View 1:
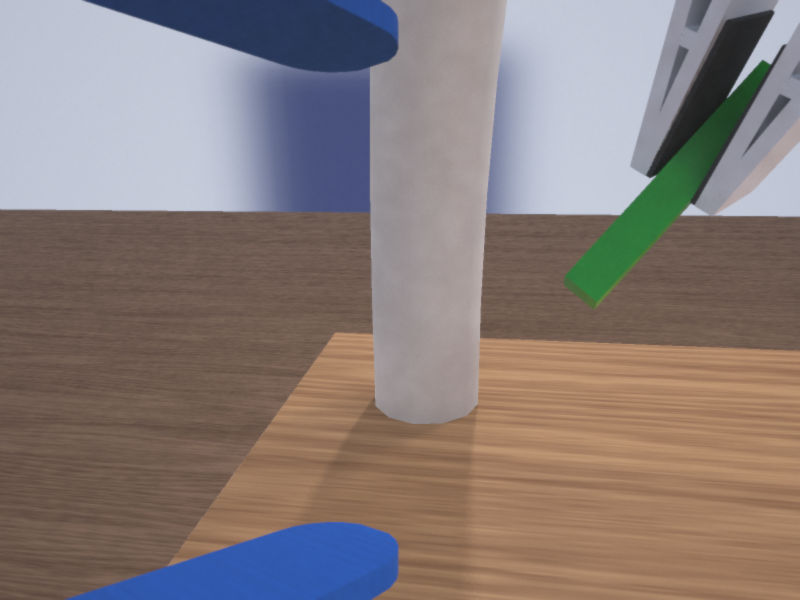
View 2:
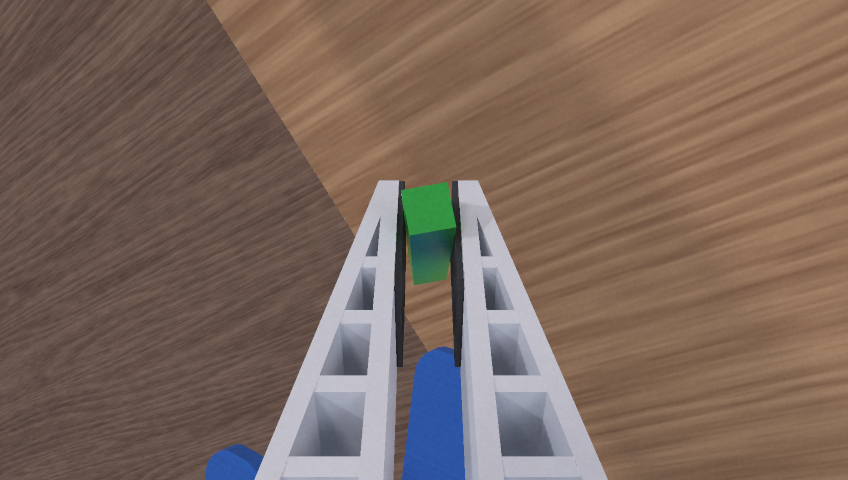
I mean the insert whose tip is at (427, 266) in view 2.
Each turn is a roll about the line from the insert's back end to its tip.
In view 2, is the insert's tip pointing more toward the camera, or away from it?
away

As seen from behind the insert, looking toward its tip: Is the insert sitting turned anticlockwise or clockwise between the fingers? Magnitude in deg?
anticlockwise, 10 degrees
